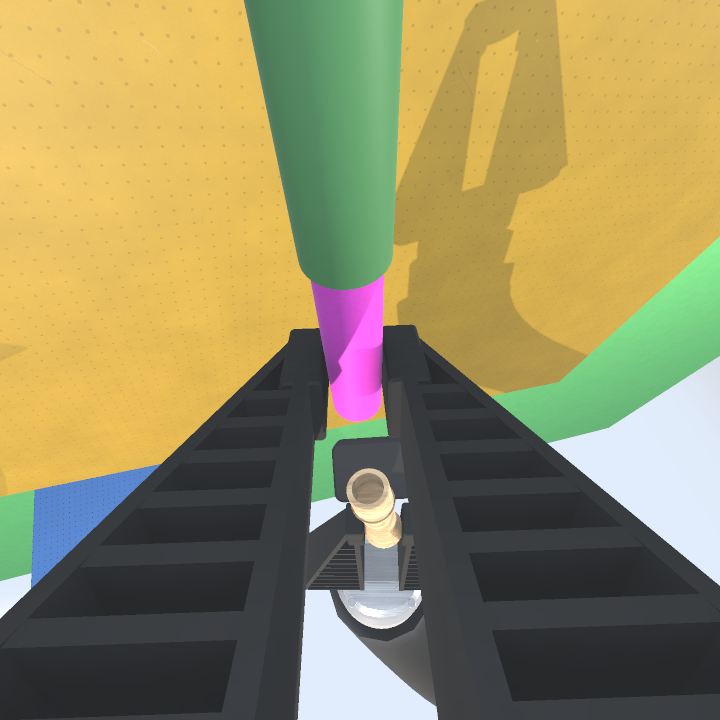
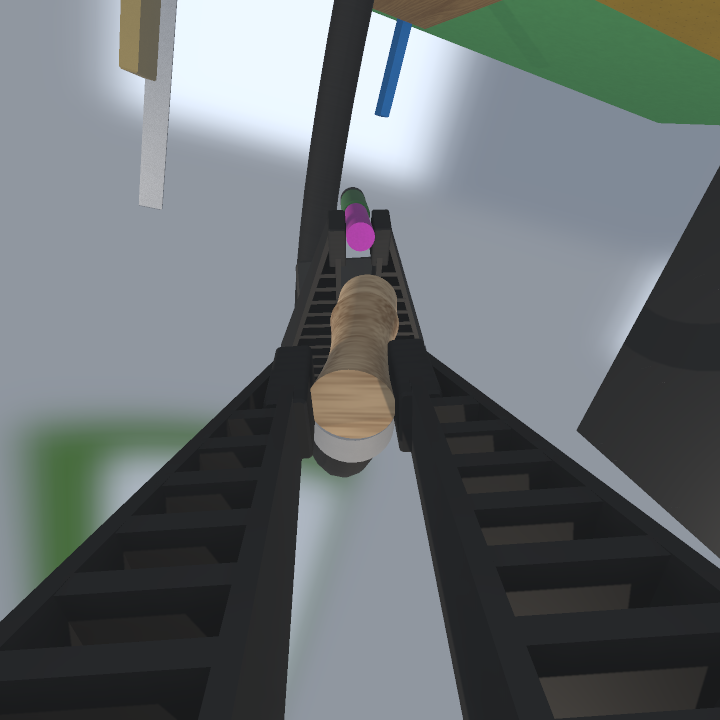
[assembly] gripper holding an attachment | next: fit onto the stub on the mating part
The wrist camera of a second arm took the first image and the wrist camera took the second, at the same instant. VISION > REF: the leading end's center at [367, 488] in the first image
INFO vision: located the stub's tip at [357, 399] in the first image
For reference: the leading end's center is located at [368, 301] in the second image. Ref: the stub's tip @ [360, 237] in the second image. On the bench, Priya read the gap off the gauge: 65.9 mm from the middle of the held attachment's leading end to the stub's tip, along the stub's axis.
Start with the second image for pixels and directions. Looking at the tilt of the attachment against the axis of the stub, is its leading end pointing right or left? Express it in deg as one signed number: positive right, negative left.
8
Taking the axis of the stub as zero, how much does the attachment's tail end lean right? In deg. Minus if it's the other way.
-8
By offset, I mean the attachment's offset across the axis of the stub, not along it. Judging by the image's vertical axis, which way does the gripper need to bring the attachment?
Up
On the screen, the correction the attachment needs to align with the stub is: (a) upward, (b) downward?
(a) upward
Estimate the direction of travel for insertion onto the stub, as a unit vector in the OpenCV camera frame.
[-0.04, -0.47, 0.88]
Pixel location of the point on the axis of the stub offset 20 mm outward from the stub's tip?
[363, 249]
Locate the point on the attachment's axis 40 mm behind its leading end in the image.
[353, 394]
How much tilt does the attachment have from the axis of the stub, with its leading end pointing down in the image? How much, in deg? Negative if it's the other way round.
-7
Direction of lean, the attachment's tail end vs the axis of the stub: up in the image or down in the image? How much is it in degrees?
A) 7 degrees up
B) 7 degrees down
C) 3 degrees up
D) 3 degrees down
B
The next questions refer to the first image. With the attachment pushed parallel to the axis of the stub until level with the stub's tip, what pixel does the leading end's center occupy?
[362, 407]
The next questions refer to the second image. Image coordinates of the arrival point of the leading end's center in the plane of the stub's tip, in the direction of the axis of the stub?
[357, 242]
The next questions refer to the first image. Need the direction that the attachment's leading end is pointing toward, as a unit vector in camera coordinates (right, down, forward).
[-0.18, -0.59, -0.78]
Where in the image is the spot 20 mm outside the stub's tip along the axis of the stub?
[360, 432]
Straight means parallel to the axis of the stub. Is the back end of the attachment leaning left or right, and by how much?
Right, 7°
